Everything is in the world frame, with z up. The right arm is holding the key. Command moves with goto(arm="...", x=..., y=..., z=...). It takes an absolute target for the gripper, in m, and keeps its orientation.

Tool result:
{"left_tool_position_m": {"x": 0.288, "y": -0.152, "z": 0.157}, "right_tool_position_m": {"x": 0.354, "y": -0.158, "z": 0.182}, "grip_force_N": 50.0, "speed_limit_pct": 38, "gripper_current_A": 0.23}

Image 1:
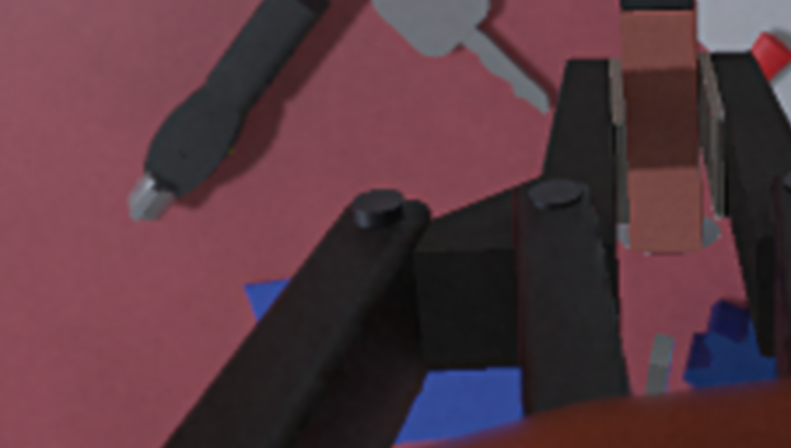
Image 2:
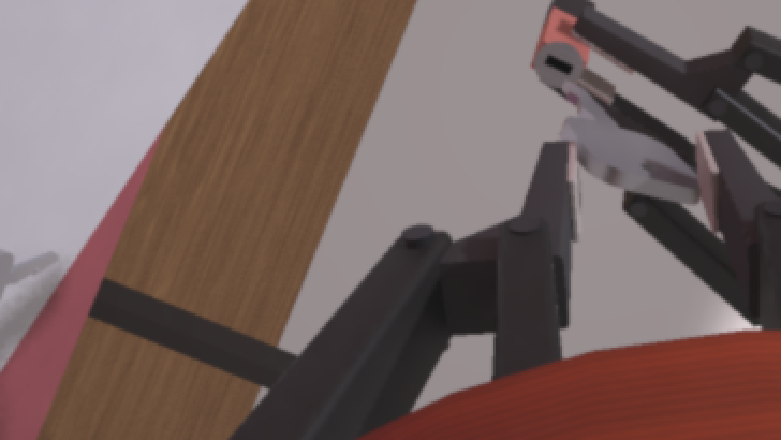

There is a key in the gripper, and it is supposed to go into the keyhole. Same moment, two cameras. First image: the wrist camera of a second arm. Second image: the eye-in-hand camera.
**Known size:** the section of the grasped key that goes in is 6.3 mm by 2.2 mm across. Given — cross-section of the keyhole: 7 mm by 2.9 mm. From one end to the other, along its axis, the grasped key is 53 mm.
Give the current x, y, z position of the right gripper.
{"x": 0.354, "y": -0.158, "z": 0.182}
